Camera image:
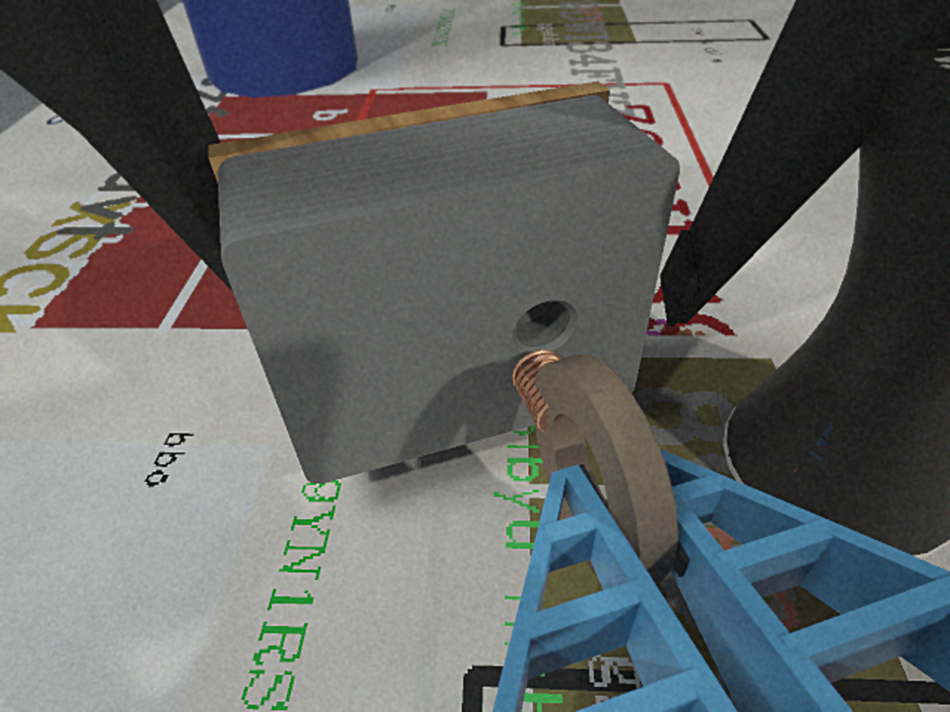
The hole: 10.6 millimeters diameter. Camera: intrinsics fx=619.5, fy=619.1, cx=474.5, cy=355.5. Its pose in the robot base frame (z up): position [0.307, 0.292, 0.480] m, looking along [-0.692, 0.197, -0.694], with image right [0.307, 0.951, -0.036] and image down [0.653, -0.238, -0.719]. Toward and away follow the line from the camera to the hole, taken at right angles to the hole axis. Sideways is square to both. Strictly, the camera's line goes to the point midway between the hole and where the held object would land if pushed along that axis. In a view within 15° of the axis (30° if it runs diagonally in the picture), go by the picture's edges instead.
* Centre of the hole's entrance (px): (545, 328)
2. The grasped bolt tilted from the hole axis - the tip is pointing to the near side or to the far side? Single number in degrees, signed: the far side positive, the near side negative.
0
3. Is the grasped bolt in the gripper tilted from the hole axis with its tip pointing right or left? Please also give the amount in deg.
1° left
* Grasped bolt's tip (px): (535, 368)
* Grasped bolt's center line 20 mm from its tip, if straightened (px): (581, 450)
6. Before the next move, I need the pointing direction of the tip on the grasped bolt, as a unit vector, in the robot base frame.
[-1.00, -0.02, 0.00]
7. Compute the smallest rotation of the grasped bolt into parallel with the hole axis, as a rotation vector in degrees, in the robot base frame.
[0, 0, -1]
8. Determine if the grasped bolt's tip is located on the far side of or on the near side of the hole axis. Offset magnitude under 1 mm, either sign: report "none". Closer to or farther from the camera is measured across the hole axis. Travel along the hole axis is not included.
Far side
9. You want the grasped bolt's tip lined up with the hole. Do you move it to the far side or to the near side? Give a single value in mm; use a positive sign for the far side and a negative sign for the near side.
-5.9
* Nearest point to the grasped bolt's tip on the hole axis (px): (549, 335)
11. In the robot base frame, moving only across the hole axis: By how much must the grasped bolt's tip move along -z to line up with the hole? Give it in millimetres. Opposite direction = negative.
-7.4
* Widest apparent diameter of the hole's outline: 59 px
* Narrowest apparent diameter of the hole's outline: 40 px
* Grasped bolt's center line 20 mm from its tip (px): (583, 449)
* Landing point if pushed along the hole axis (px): (531, 361)
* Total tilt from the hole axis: 1°
